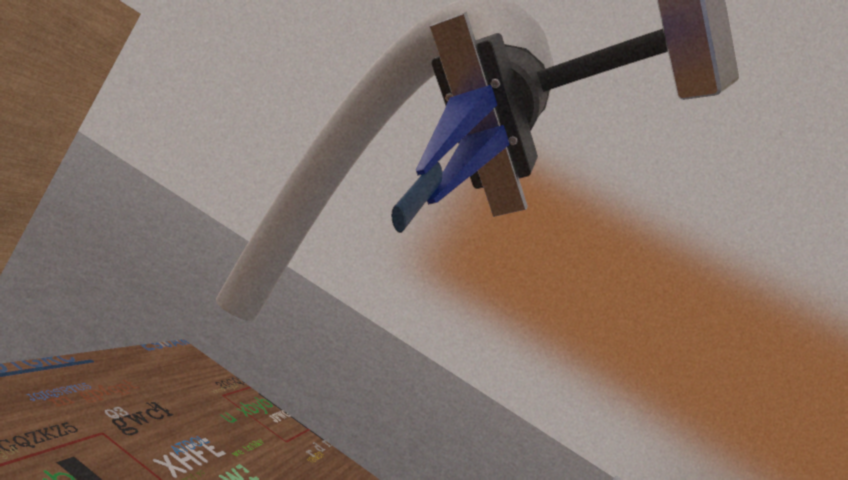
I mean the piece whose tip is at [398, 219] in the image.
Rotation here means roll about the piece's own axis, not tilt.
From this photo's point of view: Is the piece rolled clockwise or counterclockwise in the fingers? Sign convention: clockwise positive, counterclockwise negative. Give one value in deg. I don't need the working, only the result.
16
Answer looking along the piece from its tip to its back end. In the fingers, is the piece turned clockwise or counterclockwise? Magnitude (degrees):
Clockwise, 16°
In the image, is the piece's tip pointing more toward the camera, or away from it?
Toward
